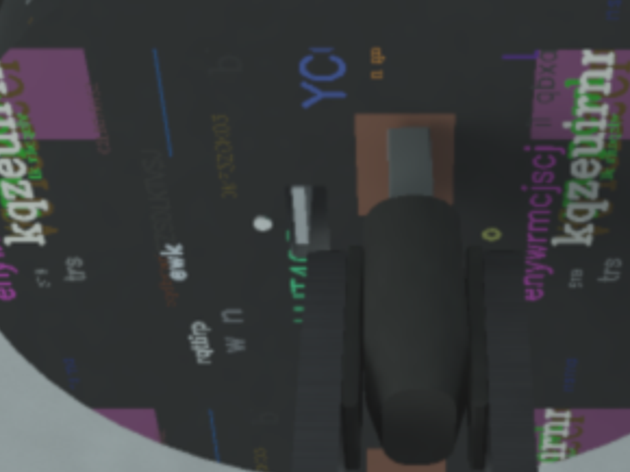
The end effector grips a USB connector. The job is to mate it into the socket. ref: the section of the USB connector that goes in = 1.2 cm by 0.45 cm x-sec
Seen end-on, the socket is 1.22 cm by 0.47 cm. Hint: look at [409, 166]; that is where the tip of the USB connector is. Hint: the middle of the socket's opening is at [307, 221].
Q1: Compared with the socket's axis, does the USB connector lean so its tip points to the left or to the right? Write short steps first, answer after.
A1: Tip at [409, 166]
30 mm back along its center line: [417, 394]
If it were straight, that would be at [408, 403]
The difference has a component of 8.8 px to the right
At about 10.75 px/mm, that's 8.8 / 10.75 = 0.8 mm
Its back end leans asin(0.8 / 30) = 2° that way, so its tip points to the left
So: left
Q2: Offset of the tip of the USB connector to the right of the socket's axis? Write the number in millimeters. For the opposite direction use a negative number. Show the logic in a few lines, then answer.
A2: Tip at [409, 166], socket at [307, 221]
Gap along the axis ≈ 1.8 mm
Pushed straight in, it lands at [409, 154]
Its miss has a component of 98.5 px to the right
Scale that way ≈ 8.91 px/mm
Offset = 98.5 / 8.91 = 11.1 mm
So: 11.1
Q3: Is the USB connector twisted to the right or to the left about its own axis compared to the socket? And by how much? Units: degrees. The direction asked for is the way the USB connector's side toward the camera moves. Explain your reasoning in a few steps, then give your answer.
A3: Across its tip, its midline runs from [388, 167] to [429, 166]
Matched to the socket, that would run from [388, 167] to [429, 166]
So it's rolled about 0°
So: 0°
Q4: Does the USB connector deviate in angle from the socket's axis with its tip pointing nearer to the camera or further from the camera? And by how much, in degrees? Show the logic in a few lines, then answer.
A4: Tip at [409, 166]
30 mm back along its center line: [417, 394]
If it were straight, that would be at [408, 403]
The difference has a component of 8.5 px nearer to the camera
At about 6.31 px/mm, that's 8.5 / 6.31 = 1.3 mm
Its back end leans asin(1.3 / 30) = 2° that way, so its tip points further from the camera
So: 2° further
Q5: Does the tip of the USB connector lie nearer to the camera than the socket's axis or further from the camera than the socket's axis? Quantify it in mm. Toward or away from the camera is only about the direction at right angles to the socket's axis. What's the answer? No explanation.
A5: 11.7 mm nearer
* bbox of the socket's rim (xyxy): [284, 185, 330, 256]
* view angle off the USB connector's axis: 44°
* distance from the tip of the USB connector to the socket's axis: 16.1 mm
